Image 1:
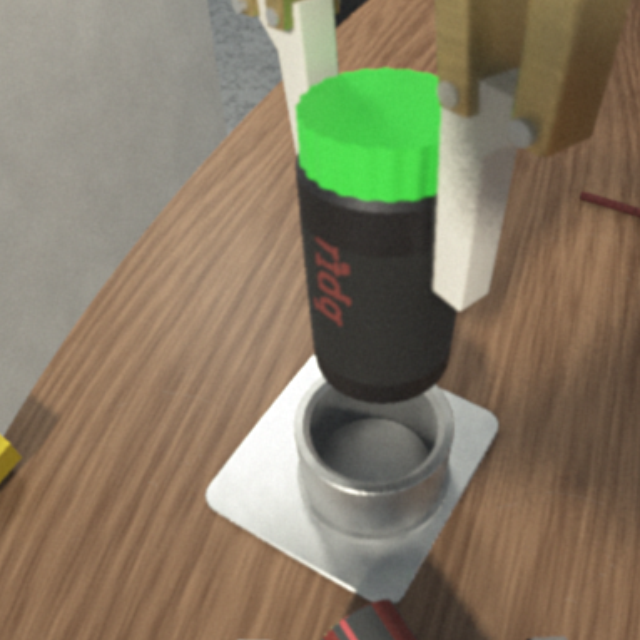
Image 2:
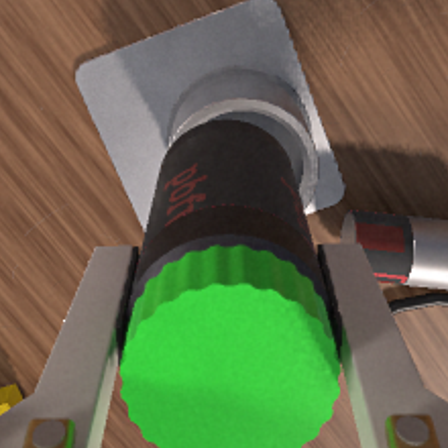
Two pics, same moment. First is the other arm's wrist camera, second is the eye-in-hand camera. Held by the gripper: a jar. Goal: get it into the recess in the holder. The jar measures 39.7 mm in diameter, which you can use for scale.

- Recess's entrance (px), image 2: (242, 171)
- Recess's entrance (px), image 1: (373, 421)
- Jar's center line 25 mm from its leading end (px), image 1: (383, 293)
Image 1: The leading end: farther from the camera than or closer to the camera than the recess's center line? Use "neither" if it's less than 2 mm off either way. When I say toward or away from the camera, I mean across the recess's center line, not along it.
Farther
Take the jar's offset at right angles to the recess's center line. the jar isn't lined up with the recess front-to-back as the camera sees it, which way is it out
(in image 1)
back, away from the camera
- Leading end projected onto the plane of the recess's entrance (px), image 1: (381, 399)
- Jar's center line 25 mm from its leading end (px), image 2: (227, 221)
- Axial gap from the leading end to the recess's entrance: 23 mm
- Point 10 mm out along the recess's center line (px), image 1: (373, 403)
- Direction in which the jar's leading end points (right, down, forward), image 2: [0.00, -0.24, 0.97]
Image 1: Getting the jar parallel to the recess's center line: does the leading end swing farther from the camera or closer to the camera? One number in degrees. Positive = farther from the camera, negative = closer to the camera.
0.0
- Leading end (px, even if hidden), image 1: (382, 353)
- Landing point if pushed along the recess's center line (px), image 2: (225, 151)
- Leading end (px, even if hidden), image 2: (226, 180)
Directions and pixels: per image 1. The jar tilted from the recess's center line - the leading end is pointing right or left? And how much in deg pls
0.0°
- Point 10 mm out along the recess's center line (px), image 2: (243, 184)
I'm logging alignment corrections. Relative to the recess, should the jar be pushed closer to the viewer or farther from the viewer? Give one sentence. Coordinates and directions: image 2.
It should be pushed farther from the viewer.
